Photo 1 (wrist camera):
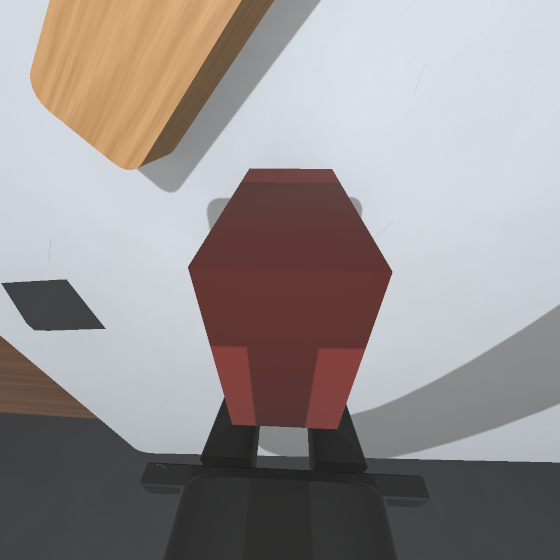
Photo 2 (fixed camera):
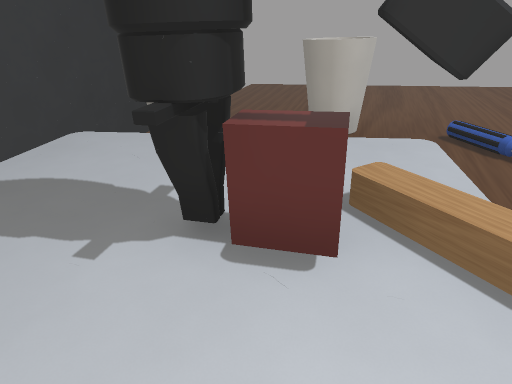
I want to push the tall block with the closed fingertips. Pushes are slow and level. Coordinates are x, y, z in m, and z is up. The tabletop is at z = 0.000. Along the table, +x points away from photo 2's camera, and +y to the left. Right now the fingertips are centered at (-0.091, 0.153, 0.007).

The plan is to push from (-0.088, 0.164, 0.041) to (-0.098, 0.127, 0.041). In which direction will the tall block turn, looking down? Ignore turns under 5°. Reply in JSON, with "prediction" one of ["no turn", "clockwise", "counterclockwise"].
{"prediction": "no turn"}
